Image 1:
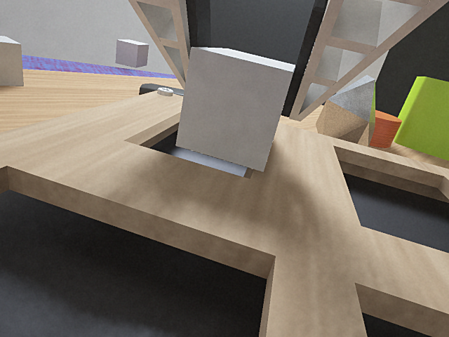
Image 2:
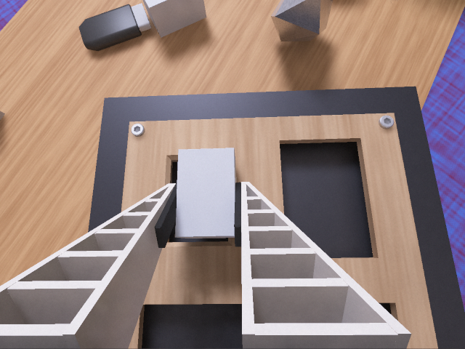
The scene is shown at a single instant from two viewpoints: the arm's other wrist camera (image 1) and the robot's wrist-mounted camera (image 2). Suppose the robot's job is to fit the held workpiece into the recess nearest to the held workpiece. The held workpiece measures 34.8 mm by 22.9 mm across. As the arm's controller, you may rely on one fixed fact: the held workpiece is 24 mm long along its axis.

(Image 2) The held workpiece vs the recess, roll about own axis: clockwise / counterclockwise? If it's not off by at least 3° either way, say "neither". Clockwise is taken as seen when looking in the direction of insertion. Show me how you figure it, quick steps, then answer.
Across its leading end, its midline runs from (188, 200) to (236, 199)
Matched to the recess, that would run from (188, 200) to (236, 199)
So it's rolled about 0°
=> neither

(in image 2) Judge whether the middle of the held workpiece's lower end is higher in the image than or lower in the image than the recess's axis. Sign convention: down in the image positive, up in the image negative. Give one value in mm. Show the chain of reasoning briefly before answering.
Leading end at (212, 200), recess at (197, 198)
Gap along the axis ≈ 1.1 mm
Pushed straight in, it lands at (212, 200)
Its miss has a component of 2.6 px down in the image
Scale that way ≈ 2.07 px/mm
Offset = 2.6 / 2.07 = 1.3 mm
=> 1.3

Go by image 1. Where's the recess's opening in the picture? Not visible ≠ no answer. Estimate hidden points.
(210, 135)

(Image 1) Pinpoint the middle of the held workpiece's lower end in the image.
(233, 139)

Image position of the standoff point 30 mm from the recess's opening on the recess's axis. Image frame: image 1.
(232, 30)

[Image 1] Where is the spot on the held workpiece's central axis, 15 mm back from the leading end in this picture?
(245, 90)

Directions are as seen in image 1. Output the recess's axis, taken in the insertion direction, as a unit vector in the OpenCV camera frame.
[-0.21, 0.89, 0.41]

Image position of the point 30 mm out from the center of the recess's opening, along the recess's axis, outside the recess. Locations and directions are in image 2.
(183, 184)

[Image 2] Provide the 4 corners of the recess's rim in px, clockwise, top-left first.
(170, 158), (227, 157), (227, 241), (166, 242)

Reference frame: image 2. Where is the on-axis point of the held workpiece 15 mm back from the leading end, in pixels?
(208, 194)

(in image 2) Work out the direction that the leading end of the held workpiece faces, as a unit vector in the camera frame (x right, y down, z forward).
[0.04, 0.25, 0.97]

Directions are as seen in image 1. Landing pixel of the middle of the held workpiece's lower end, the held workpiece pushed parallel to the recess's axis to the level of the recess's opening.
(232, 143)

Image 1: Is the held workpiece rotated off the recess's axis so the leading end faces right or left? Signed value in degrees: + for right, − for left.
0
